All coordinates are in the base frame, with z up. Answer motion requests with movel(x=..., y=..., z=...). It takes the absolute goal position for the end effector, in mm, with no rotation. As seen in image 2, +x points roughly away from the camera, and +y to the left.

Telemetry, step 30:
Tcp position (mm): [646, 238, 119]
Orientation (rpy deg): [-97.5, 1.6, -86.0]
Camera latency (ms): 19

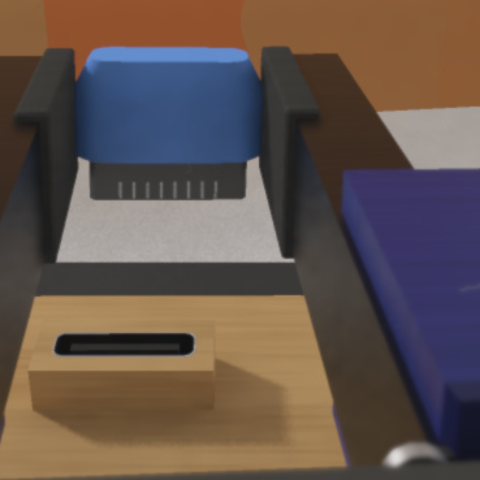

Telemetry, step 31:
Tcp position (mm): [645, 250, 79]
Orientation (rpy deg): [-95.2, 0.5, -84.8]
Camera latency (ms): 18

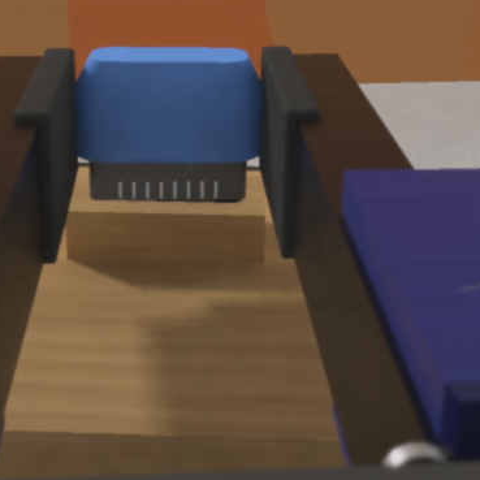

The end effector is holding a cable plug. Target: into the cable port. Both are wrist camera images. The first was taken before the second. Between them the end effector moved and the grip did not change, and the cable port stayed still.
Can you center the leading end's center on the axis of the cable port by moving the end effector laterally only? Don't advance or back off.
movel(x=654, y=251, z=79)
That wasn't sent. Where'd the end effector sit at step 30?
[646, 238, 119]
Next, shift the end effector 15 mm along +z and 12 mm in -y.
movel(x=645, y=238, z=94)
